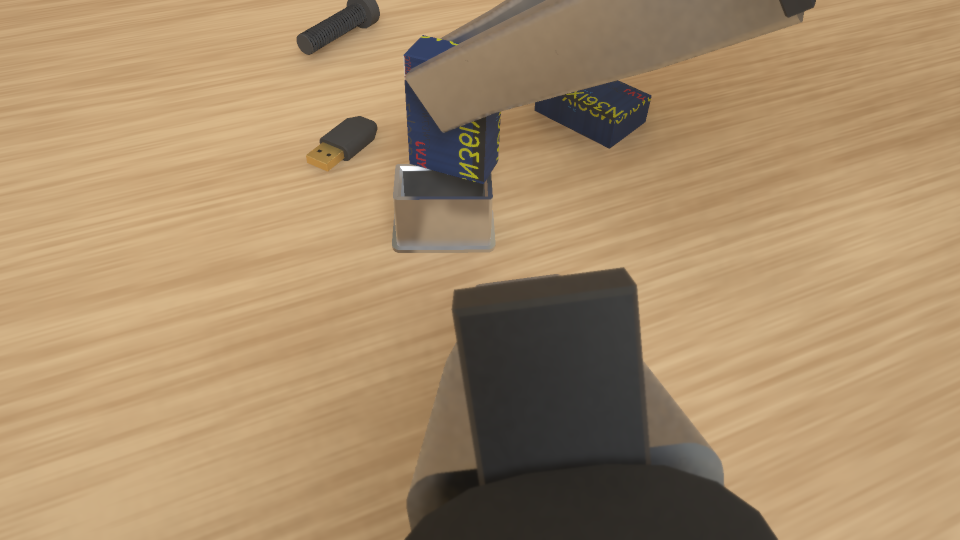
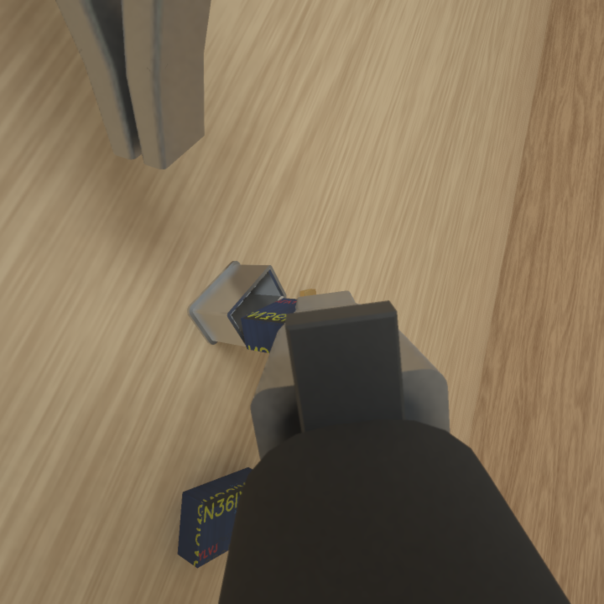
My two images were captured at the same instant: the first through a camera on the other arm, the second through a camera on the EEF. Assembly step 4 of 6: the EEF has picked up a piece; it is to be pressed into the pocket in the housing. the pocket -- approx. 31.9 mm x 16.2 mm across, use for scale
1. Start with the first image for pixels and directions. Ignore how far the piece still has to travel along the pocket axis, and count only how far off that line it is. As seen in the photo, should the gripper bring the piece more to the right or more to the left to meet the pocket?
It should bring it more to the left.
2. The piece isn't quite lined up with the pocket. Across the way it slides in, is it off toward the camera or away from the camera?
away
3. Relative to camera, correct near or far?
Near
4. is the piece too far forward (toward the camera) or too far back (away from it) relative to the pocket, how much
too far back, 7 mm
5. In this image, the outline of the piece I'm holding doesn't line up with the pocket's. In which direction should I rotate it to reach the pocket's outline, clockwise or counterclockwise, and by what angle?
Counterclockwise, 24°.
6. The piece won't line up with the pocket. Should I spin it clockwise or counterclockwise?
Spin it 24° counterclockwise.
